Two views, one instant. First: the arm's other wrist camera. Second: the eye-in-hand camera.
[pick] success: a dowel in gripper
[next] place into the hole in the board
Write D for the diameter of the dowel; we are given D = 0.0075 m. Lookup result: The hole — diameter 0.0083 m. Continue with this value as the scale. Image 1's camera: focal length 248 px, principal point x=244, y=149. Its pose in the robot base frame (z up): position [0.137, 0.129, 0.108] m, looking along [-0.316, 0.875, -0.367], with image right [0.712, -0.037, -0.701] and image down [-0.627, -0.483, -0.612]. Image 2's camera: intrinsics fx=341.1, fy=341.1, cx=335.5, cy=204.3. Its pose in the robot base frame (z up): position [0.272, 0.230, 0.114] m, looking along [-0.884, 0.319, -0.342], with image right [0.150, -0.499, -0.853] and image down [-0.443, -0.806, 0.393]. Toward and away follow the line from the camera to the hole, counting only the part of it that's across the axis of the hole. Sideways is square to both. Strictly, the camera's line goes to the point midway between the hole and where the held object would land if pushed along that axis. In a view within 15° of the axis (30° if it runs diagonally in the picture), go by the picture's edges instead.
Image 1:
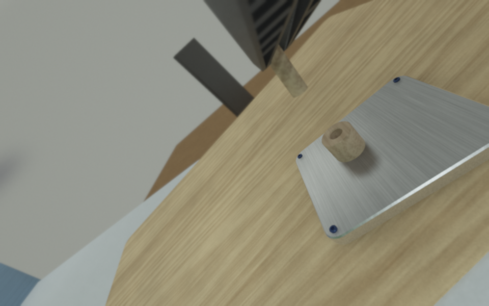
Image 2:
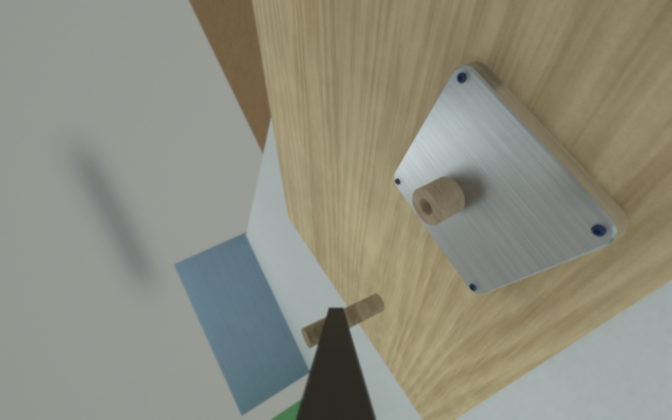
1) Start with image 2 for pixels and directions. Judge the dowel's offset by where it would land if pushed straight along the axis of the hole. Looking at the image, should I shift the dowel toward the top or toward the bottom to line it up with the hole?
Shift it toward the top of the image.
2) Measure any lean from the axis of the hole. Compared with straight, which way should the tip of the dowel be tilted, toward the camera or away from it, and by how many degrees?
Toward the camera, 5.1°
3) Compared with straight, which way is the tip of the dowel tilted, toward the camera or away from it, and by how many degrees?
Away from the camera, 5.1°
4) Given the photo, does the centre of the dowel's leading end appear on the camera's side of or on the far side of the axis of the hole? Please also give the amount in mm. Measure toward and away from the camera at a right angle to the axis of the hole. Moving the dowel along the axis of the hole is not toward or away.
camera's side, 4 mm
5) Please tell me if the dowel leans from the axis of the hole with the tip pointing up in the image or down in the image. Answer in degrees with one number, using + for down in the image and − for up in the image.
4.8
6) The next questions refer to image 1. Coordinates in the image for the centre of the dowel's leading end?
x=300, y=91
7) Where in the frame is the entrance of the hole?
x=335, y=133
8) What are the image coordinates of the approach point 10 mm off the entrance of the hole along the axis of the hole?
x=325, y=122
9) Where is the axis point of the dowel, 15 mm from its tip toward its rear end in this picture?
x=279, y=63
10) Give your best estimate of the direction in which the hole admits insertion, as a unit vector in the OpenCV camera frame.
[0.70, 0.61, 0.37]
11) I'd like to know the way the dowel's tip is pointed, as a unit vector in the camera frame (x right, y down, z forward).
[0.63, 0.70, 0.33]
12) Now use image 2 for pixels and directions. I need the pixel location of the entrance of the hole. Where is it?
x=425, y=207
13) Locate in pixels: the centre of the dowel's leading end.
x=379, y=302
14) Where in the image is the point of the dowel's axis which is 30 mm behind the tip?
x=312, y=335
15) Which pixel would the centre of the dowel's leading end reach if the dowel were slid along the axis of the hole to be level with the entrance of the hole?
x=459, y=253
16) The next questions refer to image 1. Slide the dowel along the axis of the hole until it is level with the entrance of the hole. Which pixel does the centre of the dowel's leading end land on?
x=355, y=154
